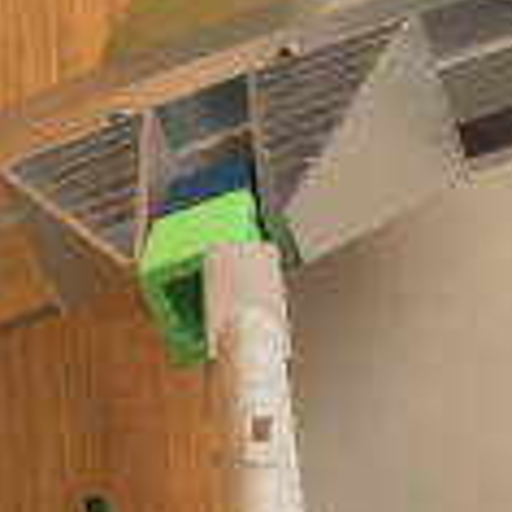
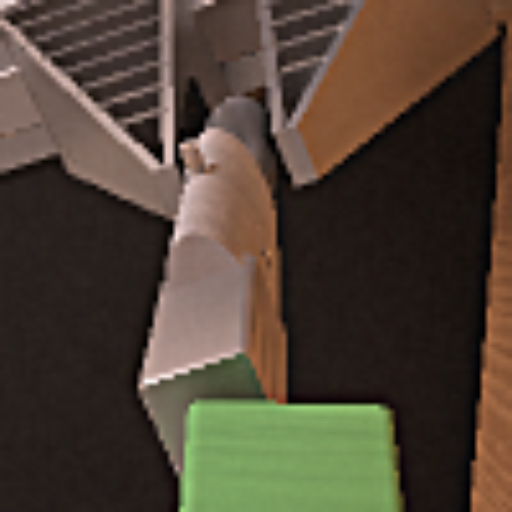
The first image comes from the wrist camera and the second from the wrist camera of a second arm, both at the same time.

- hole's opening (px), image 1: (208, 305)
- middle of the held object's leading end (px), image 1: (239, 272)
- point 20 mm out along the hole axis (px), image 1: (197, 375)
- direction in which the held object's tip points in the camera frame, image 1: [-0.07, -0.70, 0.71]
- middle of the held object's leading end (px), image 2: (213, 418)
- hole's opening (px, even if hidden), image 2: (286, 473)
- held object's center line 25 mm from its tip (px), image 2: (224, 301)
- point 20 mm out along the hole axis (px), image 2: (285, 321)
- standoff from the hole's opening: 2 mm
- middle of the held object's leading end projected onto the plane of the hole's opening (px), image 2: (212, 435)
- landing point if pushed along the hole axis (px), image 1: (240, 266)
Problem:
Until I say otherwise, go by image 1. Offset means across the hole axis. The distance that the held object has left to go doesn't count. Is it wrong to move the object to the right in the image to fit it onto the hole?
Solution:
Yes
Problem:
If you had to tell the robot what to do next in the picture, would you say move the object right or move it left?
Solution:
I'd say move it left.
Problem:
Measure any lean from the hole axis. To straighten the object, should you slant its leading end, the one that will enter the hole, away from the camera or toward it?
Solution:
away
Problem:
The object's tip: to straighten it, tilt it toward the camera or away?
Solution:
Away, by 14°.
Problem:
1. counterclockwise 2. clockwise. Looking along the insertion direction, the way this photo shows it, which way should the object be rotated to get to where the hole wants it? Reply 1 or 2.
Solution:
1
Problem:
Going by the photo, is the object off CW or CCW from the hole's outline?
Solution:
It's off 22° CW.
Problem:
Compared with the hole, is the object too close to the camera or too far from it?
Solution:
Too close
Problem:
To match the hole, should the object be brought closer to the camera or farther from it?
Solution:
Farther
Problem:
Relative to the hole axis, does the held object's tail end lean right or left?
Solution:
right
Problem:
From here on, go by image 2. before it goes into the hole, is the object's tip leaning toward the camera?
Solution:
yes
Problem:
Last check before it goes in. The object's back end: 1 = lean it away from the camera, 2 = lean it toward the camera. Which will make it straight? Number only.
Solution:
2
